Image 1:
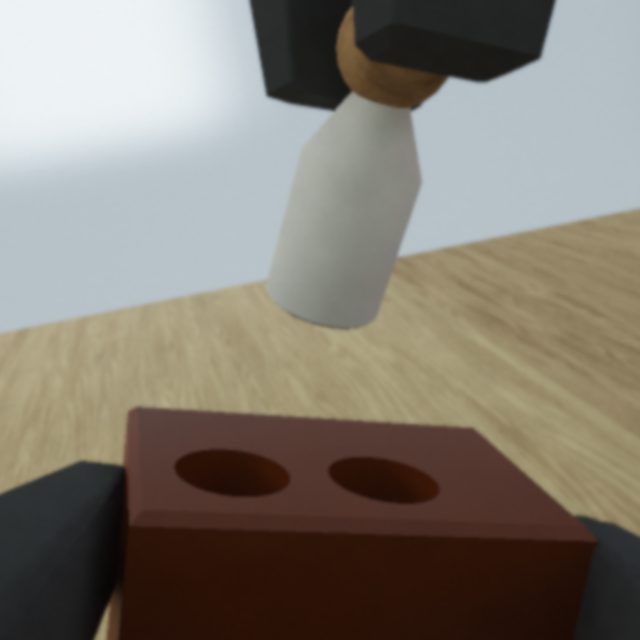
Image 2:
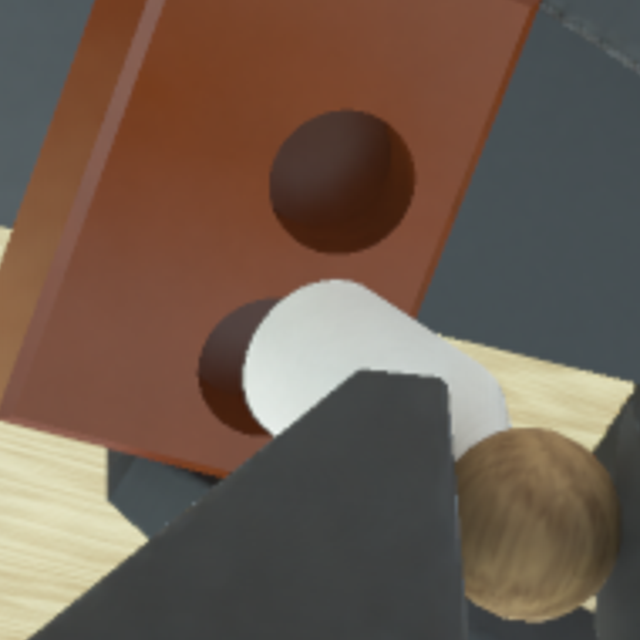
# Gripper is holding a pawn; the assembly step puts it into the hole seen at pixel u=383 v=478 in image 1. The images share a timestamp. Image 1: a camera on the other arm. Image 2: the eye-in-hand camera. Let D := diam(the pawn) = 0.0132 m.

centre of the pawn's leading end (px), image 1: (320, 301)
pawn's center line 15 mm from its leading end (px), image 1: (357, 179)
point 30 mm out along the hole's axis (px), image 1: (426, 231)
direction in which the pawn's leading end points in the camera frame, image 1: [-0.24, 0.85, 0.46]
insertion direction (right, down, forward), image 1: [-0.13, 0.97, 0.23]
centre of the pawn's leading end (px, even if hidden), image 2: (319, 358)
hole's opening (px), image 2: (343, 182)
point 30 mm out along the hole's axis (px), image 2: (428, 289)
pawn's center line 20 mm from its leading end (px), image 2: (453, 464)
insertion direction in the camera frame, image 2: [-0.26, -0.22, 0.94]
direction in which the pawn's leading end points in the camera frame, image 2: [-0.52, -0.23, 0.82]
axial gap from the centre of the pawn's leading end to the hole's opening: 0.0204 m
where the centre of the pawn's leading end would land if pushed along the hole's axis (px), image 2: (275, 277)
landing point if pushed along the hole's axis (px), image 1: (297, 465)
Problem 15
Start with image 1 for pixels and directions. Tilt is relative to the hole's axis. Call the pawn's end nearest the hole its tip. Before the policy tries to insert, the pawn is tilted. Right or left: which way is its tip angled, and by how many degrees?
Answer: Left, 8 degrees
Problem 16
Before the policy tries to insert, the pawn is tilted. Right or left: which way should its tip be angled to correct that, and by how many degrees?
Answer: Right, 8 degrees
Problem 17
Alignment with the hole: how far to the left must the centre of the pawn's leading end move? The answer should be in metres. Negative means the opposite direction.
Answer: -0.0105
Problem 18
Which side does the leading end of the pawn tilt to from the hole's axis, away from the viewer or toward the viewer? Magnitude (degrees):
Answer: 14° away
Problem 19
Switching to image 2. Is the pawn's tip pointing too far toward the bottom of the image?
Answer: No
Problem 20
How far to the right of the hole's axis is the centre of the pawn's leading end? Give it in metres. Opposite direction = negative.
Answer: -0.0063
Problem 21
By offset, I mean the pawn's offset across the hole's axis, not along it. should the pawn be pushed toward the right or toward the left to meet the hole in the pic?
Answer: toward the right
